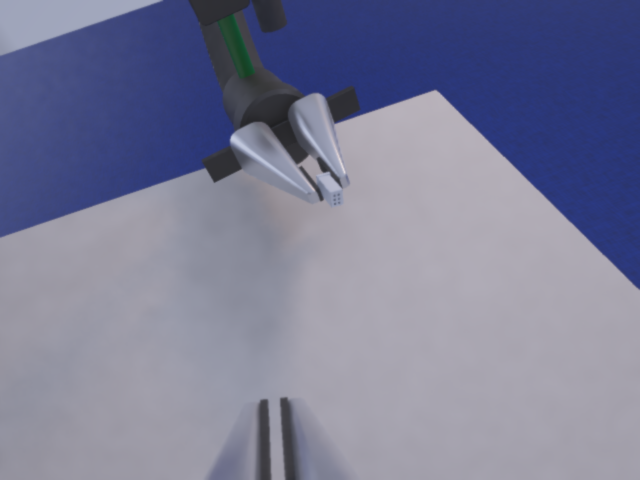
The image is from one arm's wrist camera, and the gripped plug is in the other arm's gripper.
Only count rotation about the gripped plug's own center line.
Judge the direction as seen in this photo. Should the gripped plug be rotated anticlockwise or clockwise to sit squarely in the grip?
anticlockwise
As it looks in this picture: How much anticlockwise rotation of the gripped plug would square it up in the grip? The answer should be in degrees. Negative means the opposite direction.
15
